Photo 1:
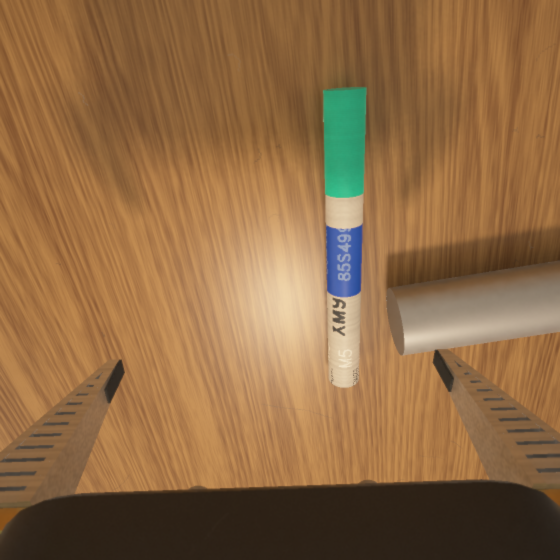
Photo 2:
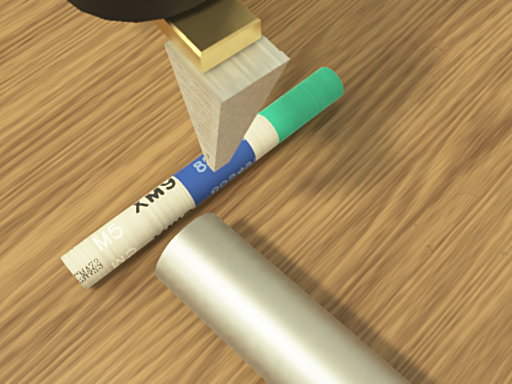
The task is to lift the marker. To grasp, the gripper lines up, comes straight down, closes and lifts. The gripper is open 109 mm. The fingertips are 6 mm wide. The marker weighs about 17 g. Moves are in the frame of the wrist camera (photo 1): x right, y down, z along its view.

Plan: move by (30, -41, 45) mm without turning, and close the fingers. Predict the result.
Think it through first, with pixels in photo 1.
Open fingertips: (224, 255) and (462, 248)
Their height above the table: 6 mm
Way in: clear.
The fingers overlap it by 10 mm from their tips.
Width at the pads: 15 mm
Once gripped, the pads press on it head-on.
Weight: about 17 g
Center of mass: (344, 256), 1 mm horizontally from the middle of where it's gripped
The pads can hold that.
Answer: It's held firmly, and lifts cleanly.

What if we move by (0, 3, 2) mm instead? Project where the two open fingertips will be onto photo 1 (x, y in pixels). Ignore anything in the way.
(126, 372) and (430, 362)

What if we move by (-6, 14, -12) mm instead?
(89, 418) and (427, 407)

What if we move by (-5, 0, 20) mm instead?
(129, 355) and (401, 346)
